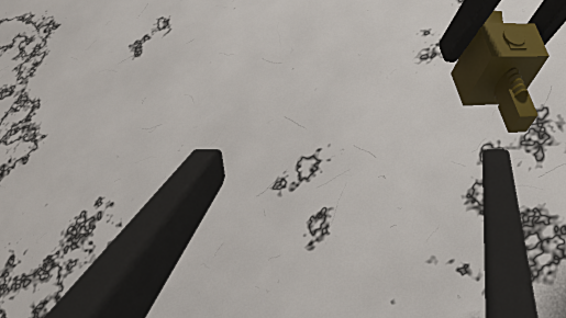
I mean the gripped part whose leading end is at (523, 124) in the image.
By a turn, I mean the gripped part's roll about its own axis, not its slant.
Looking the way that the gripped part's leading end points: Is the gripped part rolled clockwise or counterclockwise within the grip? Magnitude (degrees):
Clockwise, 9.4°

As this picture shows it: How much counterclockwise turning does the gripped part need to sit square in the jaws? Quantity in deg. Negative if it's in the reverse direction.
-9.4

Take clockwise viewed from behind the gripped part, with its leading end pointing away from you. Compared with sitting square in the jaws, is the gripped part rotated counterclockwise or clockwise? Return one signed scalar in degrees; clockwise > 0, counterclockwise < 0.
9.4
